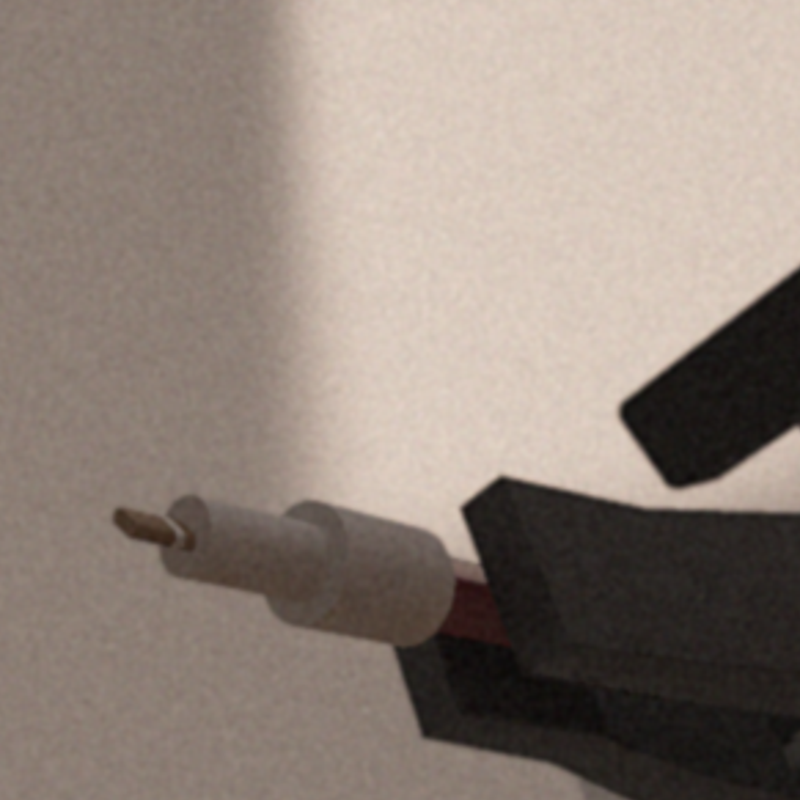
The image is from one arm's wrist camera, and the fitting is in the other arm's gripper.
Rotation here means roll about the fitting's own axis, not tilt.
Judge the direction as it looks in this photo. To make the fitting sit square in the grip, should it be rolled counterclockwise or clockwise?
Clockwise

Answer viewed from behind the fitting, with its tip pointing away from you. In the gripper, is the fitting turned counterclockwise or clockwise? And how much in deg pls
31° clockwise

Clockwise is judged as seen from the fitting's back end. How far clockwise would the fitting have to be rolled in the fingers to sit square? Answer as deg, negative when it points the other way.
-31

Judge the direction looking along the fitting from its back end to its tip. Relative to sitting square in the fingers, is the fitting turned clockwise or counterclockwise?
Clockwise
